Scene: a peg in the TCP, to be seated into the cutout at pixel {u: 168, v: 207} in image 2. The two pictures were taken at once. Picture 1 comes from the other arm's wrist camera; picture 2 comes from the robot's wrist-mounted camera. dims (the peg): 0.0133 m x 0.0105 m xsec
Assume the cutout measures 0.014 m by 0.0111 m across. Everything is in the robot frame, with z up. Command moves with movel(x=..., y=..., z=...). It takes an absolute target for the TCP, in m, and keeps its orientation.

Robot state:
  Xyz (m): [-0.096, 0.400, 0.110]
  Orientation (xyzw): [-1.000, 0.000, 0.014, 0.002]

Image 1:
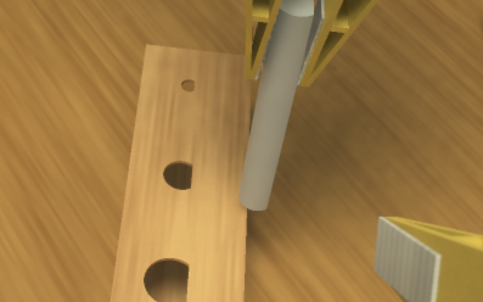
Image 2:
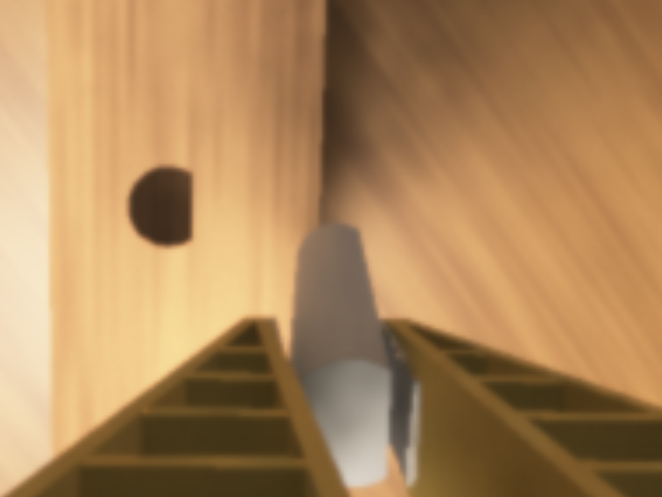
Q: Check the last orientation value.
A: [-1.000, 0.000, 0.014, 0.002]
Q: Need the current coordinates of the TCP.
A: [-0.096, 0.400, 0.110]
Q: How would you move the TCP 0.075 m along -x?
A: movel(x=-0.171, y=0.400, z=0.110)
